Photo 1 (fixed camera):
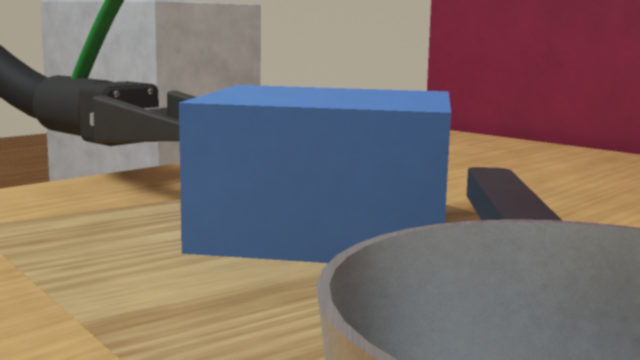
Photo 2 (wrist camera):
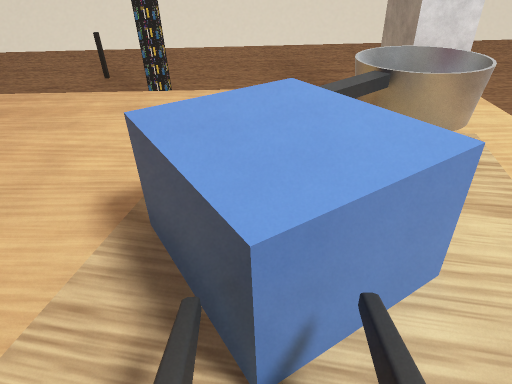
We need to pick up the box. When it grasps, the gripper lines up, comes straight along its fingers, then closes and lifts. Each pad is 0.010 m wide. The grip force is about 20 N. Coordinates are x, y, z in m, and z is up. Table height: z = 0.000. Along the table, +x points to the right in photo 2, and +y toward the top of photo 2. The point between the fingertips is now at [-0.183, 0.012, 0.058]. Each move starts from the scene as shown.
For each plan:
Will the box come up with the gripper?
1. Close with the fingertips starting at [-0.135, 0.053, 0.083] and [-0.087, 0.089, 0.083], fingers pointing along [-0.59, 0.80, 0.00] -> No
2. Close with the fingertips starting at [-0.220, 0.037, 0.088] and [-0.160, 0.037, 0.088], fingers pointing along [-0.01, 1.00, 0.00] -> No
